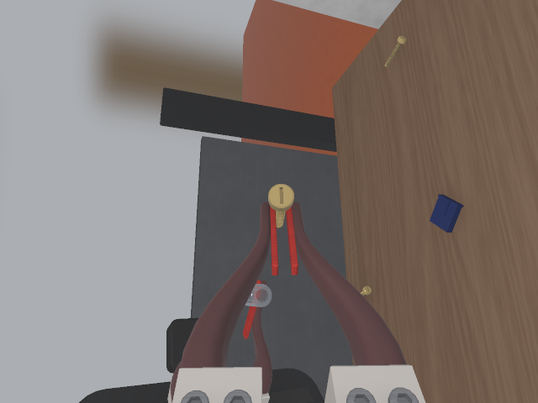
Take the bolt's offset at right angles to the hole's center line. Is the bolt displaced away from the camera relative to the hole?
Yes
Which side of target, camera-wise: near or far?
Far.
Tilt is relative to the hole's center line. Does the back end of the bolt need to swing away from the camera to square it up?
Yes
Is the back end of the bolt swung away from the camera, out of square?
No
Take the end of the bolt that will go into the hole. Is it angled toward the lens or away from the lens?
Away from the lens
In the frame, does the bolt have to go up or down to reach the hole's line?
It has to go down in the frame.
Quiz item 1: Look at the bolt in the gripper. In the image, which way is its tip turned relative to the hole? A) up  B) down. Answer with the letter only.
B
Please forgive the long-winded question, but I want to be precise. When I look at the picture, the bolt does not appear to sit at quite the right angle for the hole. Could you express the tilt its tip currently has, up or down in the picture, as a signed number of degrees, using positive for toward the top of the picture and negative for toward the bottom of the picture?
-10°
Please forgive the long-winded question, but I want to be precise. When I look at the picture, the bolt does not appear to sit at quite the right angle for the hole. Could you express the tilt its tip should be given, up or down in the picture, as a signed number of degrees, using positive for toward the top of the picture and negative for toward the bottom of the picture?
+10°
